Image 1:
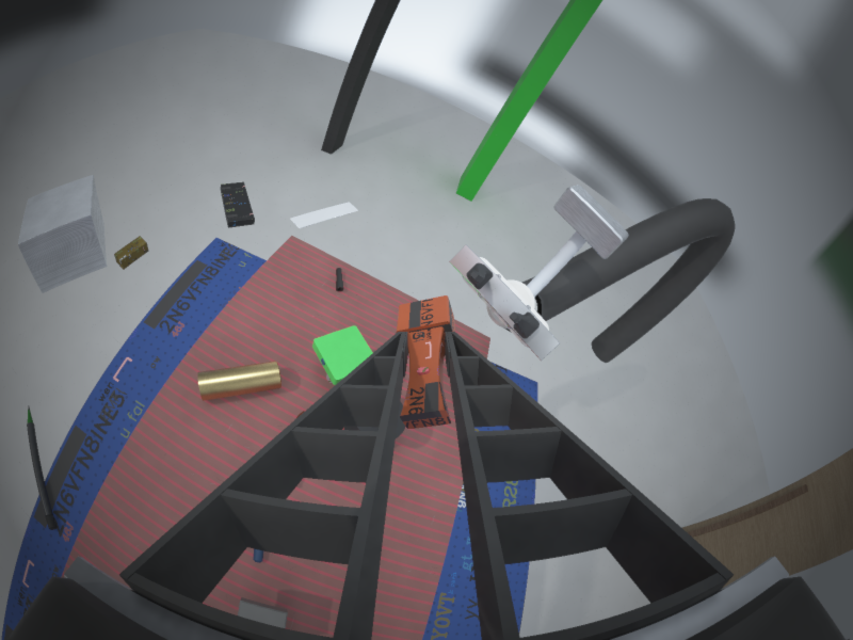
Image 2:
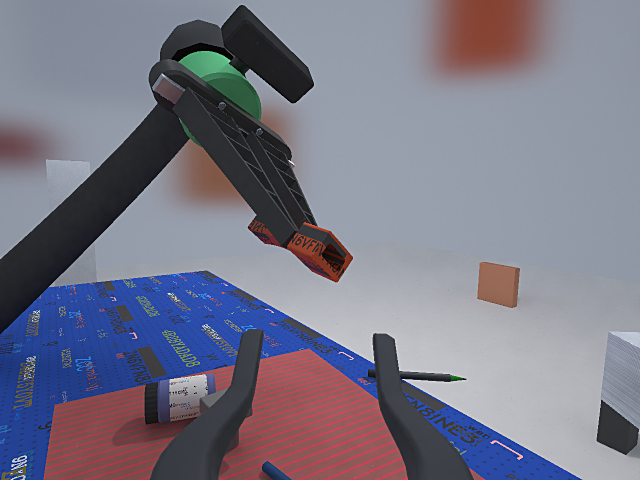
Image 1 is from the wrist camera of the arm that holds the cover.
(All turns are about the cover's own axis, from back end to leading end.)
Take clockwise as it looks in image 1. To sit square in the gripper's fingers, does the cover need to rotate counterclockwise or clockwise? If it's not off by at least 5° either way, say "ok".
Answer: Clockwise
